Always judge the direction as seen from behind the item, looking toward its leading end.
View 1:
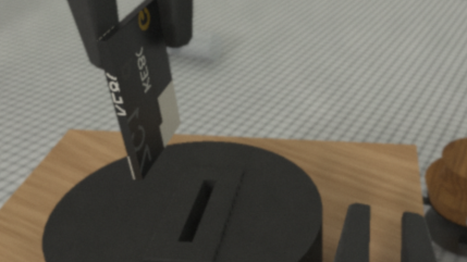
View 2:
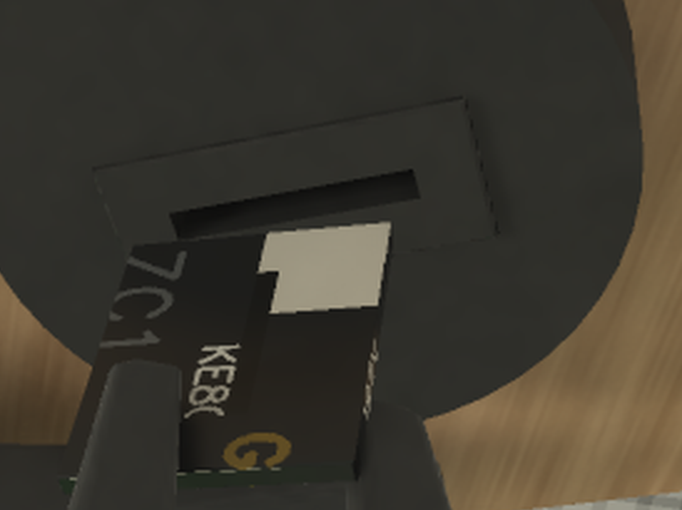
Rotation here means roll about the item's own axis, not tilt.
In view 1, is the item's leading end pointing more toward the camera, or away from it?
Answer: away
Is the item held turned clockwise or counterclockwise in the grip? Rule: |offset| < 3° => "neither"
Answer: counterclockwise
